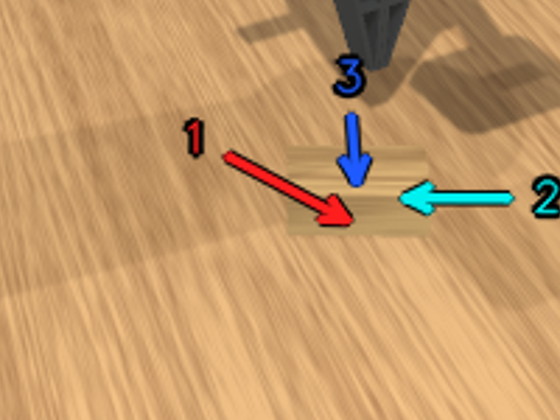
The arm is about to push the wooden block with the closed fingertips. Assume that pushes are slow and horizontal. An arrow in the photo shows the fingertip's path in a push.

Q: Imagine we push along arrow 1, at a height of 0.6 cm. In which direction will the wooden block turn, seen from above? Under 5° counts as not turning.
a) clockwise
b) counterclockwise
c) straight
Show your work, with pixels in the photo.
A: The push goes from [228, 156] to [346, 219].
In the photo, it goes mostly right.
The center of mass is at [356, 189]. Projected to the push's height, it's at [356, 195].
The push's line passes below the center of mass.
Pushing right, below the center of mass, turns it counterclockwise.
Answer: b
